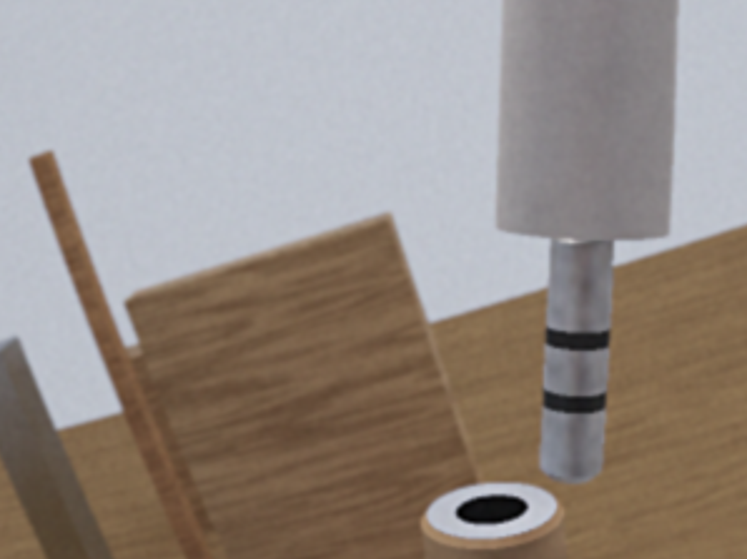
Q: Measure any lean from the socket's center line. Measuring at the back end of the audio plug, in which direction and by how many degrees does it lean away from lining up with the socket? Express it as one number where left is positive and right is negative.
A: -7°
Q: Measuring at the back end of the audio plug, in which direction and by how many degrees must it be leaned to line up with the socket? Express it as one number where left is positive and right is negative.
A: +7°
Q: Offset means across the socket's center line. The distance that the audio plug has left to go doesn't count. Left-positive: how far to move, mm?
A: 4 mm
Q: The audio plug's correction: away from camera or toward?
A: Toward the camera.
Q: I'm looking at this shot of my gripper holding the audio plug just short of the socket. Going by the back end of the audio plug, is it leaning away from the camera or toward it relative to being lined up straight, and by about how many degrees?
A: Away from the camera, 4°
